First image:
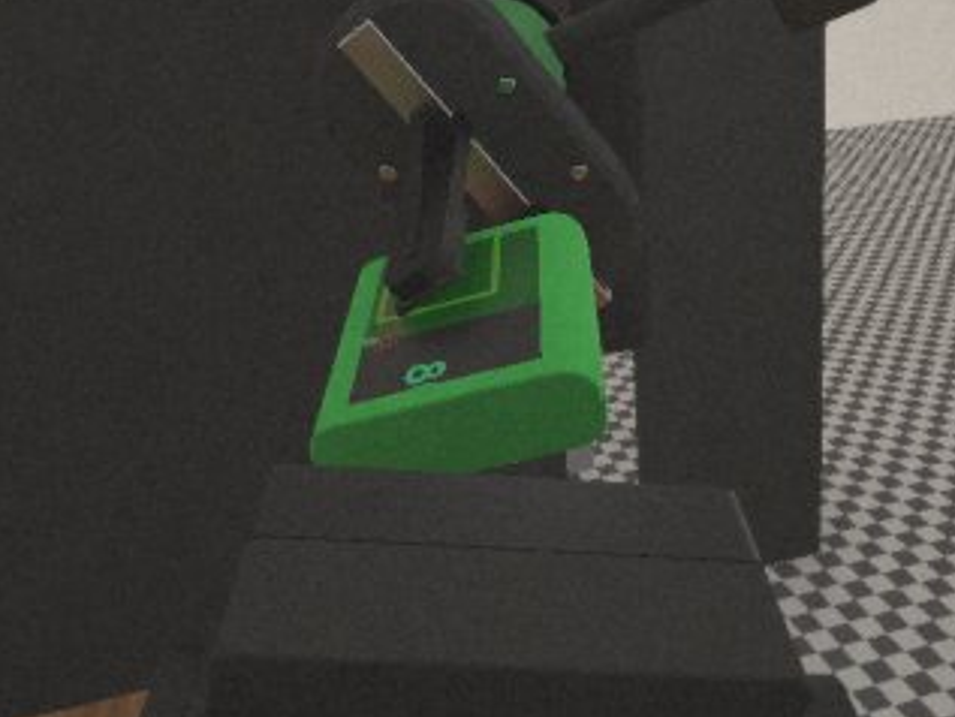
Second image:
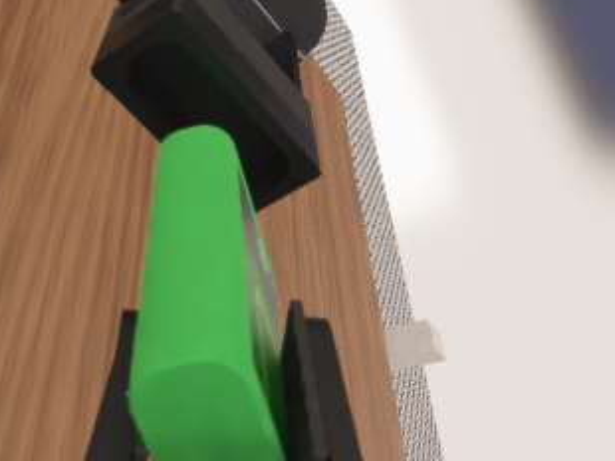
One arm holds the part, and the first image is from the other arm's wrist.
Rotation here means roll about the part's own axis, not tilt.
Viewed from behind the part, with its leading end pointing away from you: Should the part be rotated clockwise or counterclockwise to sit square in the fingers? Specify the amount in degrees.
Clockwise, 21°
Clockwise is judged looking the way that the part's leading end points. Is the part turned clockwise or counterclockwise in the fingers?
Counterclockwise
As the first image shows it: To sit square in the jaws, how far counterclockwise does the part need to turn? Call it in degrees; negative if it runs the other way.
21
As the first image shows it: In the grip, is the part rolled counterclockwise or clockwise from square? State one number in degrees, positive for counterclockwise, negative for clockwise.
-21
